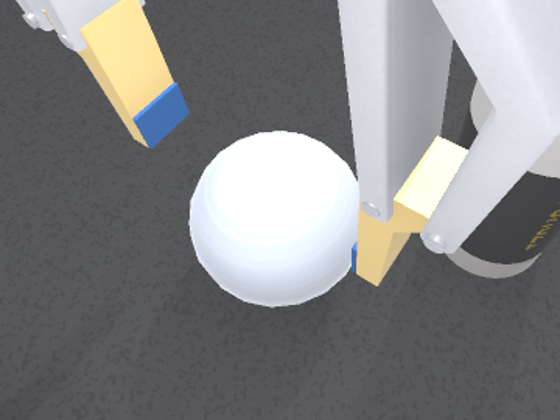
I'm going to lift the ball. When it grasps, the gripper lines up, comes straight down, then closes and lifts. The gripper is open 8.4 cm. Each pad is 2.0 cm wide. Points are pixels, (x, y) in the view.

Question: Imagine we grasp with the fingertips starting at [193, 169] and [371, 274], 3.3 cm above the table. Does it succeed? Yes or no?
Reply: Yes
